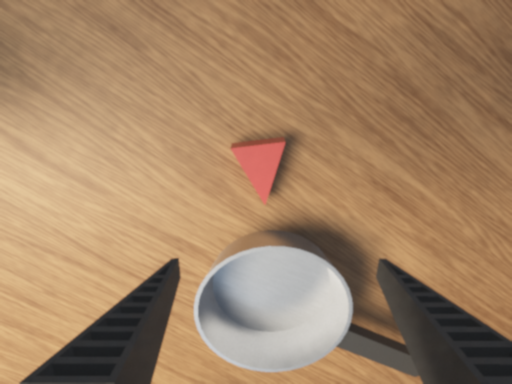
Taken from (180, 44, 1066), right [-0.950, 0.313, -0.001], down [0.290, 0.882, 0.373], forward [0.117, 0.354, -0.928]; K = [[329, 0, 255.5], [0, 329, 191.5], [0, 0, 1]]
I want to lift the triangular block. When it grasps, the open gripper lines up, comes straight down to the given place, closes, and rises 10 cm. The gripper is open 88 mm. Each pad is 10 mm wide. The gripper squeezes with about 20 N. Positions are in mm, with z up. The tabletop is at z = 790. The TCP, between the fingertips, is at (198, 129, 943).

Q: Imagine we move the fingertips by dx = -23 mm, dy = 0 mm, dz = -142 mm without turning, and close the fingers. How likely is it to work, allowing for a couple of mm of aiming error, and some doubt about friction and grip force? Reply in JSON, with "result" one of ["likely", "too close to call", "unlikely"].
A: {"result": "unlikely"}
